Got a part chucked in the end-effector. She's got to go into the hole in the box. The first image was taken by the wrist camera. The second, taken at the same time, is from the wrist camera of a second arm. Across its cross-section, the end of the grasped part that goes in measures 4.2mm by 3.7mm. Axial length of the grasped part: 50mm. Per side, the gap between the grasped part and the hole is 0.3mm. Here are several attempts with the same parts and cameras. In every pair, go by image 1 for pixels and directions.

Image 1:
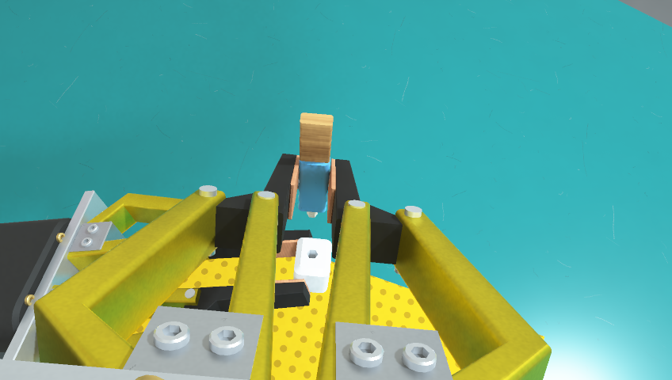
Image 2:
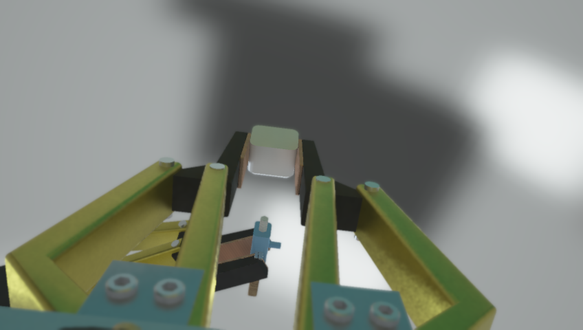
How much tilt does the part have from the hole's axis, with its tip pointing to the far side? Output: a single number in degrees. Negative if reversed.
2
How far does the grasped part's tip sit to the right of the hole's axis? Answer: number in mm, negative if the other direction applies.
-1.8
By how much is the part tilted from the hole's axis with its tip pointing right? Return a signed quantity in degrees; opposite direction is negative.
2
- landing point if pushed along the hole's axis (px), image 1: (308, 253)
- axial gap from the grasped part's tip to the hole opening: 27.5 mm

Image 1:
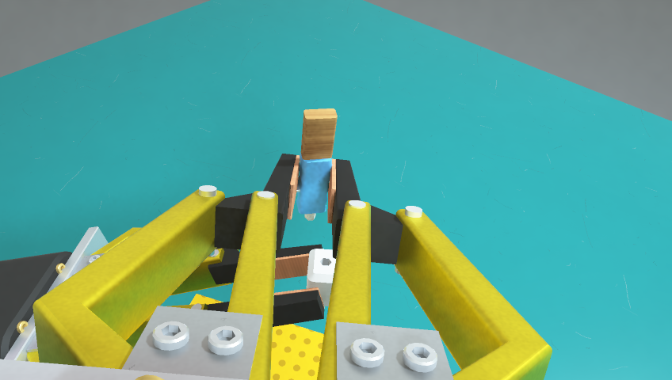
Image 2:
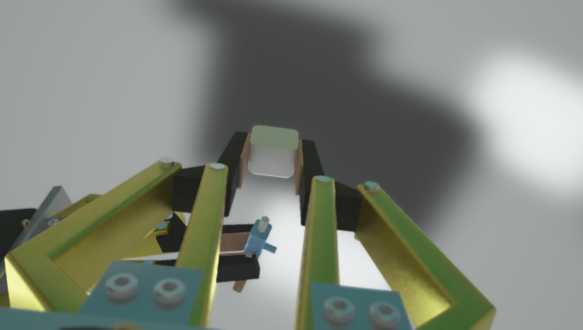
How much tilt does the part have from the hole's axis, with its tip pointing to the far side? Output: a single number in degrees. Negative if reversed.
10
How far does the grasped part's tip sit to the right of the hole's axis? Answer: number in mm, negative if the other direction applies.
-7.5
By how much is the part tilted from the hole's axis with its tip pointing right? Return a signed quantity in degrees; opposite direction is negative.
-2
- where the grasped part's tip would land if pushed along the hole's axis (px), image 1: (307, 259)
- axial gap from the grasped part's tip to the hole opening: 22.3 mm

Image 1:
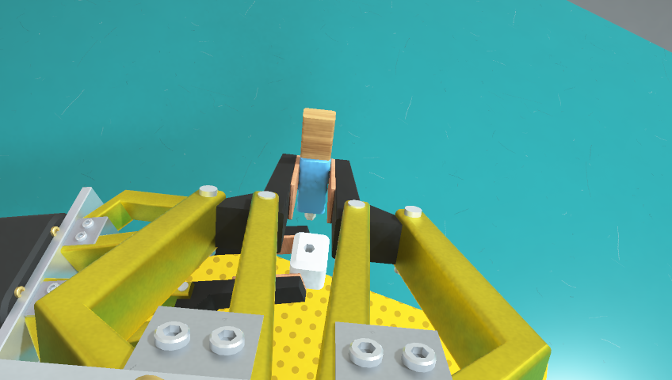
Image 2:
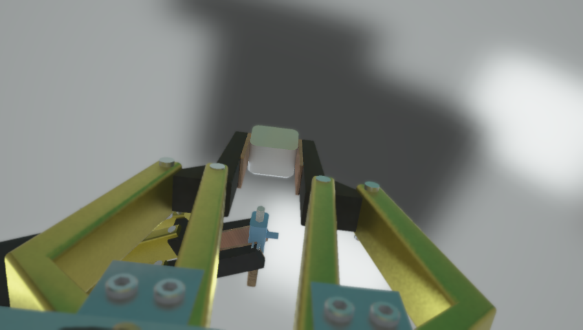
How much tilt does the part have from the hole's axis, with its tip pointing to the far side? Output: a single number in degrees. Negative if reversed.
0
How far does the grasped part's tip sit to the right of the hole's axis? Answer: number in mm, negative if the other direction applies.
-1.0
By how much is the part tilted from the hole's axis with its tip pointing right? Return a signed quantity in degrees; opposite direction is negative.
0
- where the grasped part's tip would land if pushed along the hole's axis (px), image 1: (306, 251)
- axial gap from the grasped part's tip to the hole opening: 22.4 mm

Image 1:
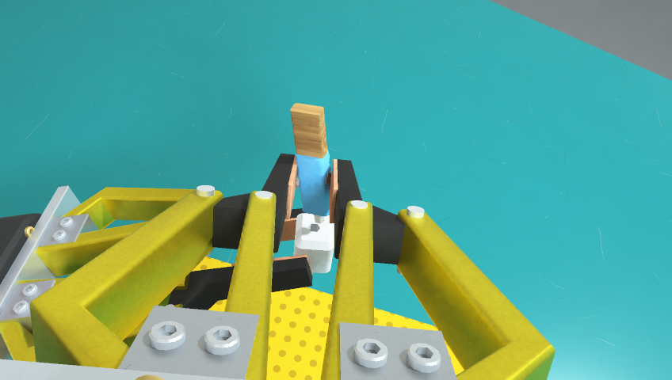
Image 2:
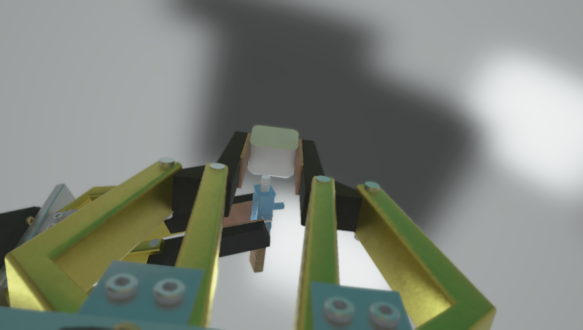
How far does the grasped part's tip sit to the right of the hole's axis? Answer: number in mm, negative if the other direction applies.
1.7
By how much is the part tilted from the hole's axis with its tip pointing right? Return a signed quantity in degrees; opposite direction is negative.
10
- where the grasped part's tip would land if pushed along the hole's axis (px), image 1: (318, 230)
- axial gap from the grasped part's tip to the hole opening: 5.8 mm

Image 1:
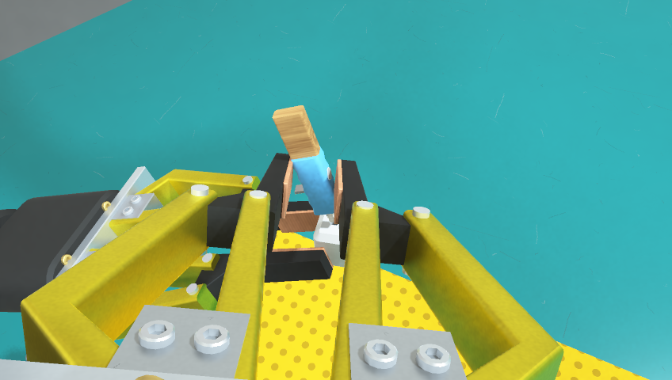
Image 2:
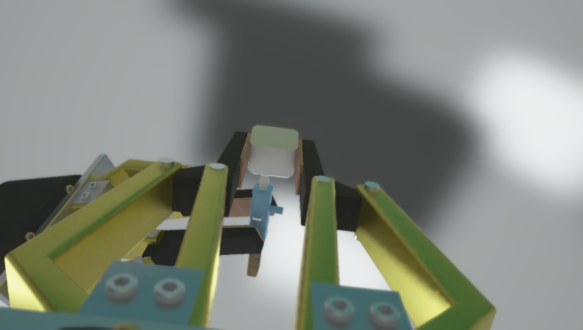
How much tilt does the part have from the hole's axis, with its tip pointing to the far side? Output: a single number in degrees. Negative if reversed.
-4
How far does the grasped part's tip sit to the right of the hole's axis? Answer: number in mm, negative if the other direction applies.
-0.5
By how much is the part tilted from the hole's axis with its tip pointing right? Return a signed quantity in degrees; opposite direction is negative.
14
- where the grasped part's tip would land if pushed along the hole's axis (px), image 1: (333, 224)
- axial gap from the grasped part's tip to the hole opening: 3.4 mm

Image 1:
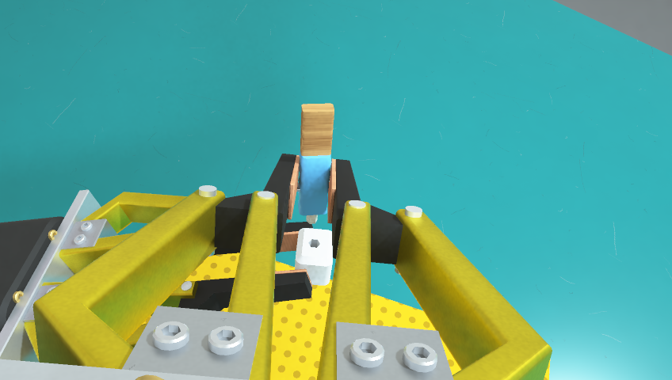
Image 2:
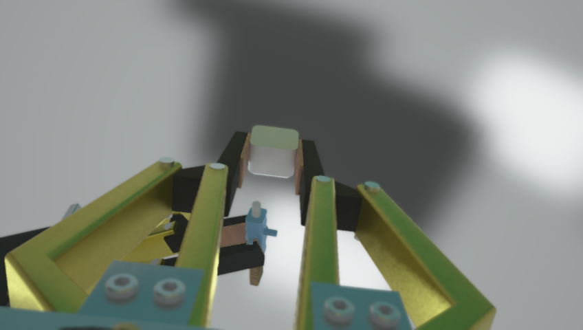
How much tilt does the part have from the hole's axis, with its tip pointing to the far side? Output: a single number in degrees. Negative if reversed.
-5
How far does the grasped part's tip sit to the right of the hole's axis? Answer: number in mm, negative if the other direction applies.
-1.9
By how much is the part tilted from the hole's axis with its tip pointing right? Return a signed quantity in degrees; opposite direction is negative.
2
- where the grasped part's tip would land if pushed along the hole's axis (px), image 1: (308, 251)
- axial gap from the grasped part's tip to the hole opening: 18.8 mm
